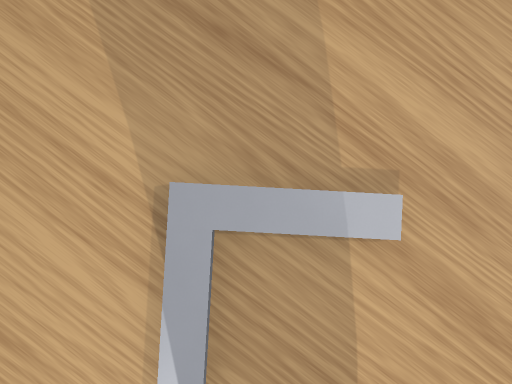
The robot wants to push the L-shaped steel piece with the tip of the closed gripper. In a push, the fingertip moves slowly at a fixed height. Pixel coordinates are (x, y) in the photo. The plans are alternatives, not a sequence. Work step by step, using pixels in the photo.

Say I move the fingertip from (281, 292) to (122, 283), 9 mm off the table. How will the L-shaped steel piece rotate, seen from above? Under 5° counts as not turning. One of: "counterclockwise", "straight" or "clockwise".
Center of mass: (244, 251)
Looking along the push, its line passes 19 mm left of the center of mass.
Pushing on the left turns it clockwise.
Answer: clockwise

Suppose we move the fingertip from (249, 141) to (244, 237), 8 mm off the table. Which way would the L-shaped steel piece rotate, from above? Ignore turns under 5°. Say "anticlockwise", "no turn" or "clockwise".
Center of mass: (244, 251)
The line of the push goes through the center of mass.
That leaves almost no lever to turn it.
Answer: no turn

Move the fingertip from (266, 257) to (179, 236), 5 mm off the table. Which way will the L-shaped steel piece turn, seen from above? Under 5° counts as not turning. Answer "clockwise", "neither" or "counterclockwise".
Center of mass: (244, 251)
Looking along the push, its line passes 1 mm left of the center of mass.
That leaves almost no lever to turn it.
Answer: neither

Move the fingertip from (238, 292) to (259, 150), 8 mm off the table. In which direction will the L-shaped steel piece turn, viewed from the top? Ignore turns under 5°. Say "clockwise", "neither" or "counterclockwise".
Center of mass: (244, 251)
The line of the push goes through the center of mass.
That leaves almost no lever to turn it.
Answer: neither

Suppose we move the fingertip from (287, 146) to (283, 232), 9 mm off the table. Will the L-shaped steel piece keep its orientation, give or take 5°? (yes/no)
Center of mass: (244, 251)
Looking along the push, its line passes 19 mm left of the center of mass.
Pushing on the left turns it clockwise.
Answer: no

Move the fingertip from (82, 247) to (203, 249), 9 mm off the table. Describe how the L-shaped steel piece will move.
Center of mass: (244, 251)
Looking along the push, its line passes 1 mm left of the center of mass.
That leaves almost no lever to turn it.
Answer: It slides along with almost no turn.
